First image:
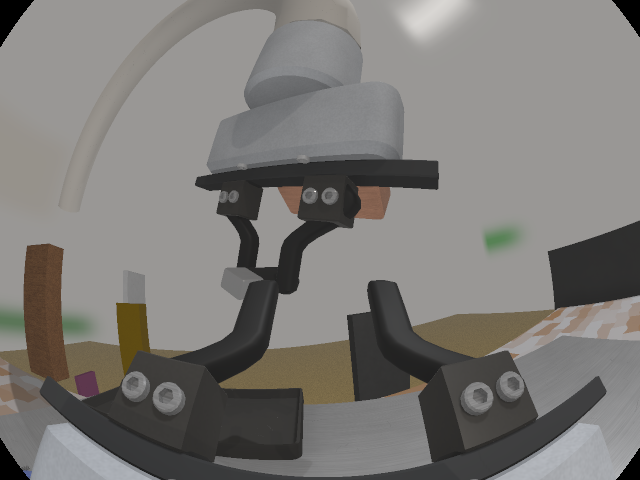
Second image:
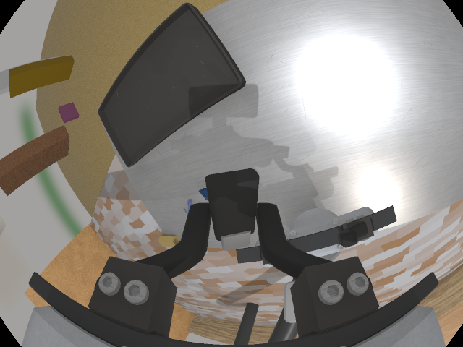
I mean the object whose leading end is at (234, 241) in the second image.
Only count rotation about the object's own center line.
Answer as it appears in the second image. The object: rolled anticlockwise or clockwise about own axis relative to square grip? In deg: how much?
Anticlockwise, 14°
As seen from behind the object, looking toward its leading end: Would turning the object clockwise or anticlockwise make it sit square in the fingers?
Clockwise
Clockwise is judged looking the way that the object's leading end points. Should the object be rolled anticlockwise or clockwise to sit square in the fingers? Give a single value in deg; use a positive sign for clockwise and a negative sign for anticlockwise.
+14
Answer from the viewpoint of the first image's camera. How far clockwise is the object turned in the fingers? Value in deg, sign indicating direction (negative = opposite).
+14
